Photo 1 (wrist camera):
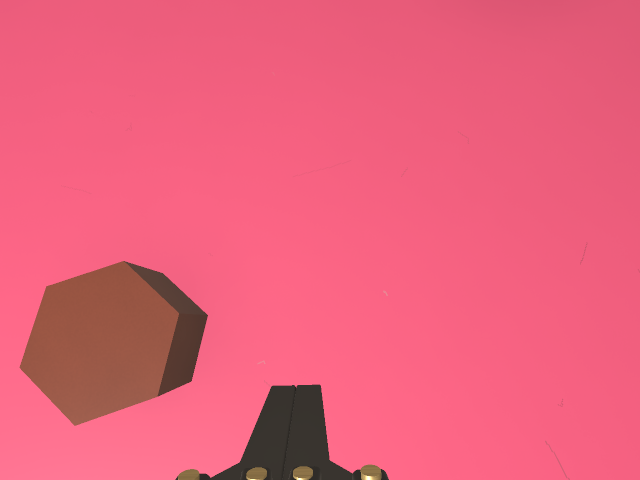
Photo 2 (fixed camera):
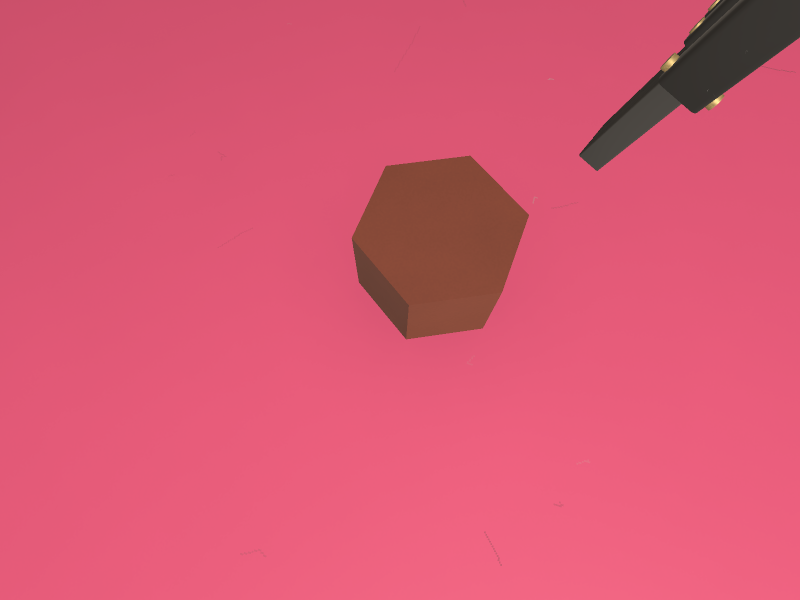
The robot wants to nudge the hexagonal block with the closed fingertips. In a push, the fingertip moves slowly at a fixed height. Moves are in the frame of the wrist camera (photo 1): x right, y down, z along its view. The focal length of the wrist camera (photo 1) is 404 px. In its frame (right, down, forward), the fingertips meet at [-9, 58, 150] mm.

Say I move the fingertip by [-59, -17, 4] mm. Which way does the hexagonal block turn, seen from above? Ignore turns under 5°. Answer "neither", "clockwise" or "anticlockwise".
neither
